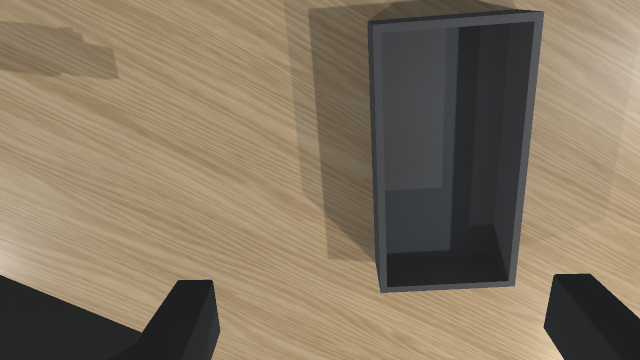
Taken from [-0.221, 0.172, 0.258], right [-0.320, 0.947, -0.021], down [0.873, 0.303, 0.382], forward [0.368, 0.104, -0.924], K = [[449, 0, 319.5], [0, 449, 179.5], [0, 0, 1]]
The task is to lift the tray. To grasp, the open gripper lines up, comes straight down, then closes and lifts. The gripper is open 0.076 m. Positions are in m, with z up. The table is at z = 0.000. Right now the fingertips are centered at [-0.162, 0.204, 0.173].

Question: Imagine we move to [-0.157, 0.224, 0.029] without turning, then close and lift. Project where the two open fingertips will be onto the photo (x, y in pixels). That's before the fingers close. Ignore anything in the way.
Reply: [312, 151] and [455, 147]

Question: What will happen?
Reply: It's held firmly, and lifts cleanly.

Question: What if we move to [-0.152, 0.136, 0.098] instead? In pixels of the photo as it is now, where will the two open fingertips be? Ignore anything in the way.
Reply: [82, 151] and [281, 146]

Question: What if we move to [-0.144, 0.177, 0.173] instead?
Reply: [90, 334] and [406, 330]

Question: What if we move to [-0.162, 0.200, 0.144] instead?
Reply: [226, 237] and [488, 232]

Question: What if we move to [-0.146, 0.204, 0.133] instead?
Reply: [234, 265] and [467, 261]
